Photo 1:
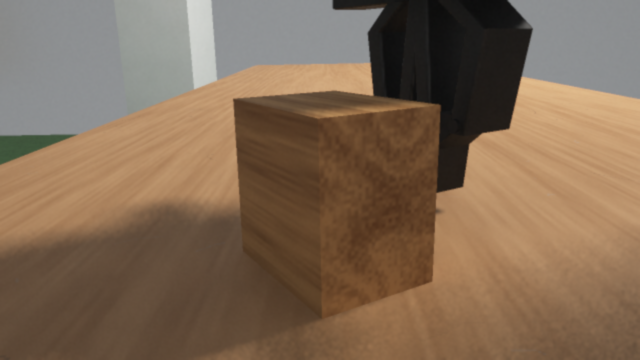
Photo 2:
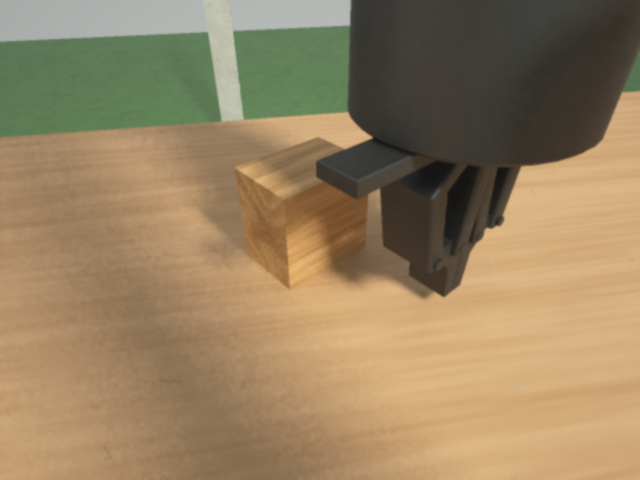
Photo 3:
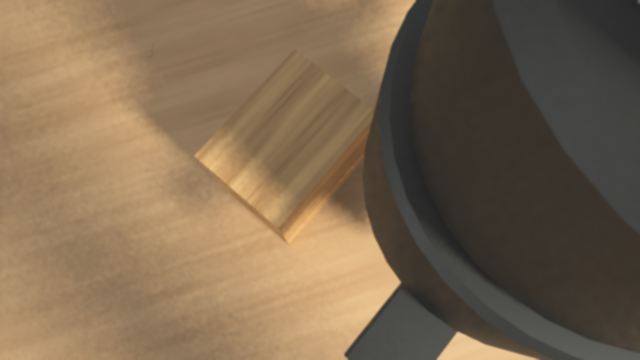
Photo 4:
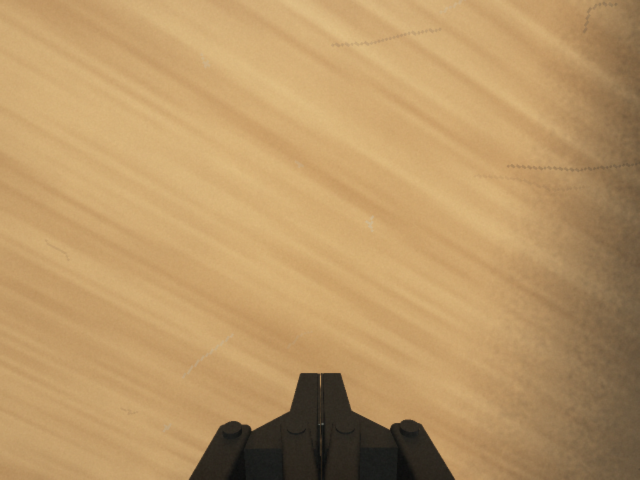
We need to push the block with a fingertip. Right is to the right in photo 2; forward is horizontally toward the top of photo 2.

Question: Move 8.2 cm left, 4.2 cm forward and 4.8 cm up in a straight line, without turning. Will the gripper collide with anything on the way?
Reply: Yes
